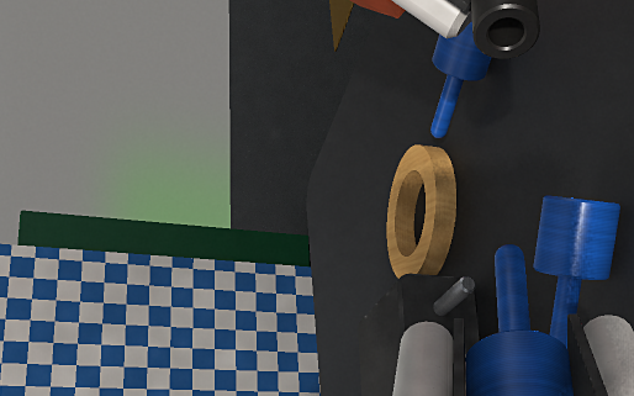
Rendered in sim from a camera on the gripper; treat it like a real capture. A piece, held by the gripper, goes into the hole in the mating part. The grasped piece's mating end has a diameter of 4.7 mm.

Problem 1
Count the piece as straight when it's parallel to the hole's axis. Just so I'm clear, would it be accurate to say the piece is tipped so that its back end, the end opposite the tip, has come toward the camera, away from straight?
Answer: Yes

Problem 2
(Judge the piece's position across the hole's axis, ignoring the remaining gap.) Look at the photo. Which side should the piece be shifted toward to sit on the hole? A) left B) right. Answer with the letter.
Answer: B

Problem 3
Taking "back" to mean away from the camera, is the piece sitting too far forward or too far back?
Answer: too far back

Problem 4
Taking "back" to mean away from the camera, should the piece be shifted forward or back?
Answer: forward
